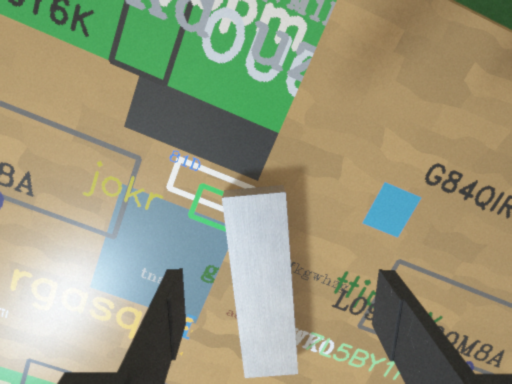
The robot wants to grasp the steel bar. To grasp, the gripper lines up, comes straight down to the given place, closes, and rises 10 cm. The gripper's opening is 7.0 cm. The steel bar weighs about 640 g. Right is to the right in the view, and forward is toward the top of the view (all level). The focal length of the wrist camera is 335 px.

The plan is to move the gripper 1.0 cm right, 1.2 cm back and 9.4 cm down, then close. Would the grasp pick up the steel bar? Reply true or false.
false

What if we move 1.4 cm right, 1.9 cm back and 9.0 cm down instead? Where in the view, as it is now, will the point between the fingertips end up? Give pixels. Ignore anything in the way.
(290, 238)
